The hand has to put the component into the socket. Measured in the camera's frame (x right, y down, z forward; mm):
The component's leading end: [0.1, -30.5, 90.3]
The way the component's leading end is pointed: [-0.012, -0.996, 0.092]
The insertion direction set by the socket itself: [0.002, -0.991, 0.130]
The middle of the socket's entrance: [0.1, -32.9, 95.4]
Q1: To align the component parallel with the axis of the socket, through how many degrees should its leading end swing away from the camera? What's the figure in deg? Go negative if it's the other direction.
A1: 2
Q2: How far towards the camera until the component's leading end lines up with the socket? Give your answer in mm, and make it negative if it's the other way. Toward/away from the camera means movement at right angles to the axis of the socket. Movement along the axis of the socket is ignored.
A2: -5
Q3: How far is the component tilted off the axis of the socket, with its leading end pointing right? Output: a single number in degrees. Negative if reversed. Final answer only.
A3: -1
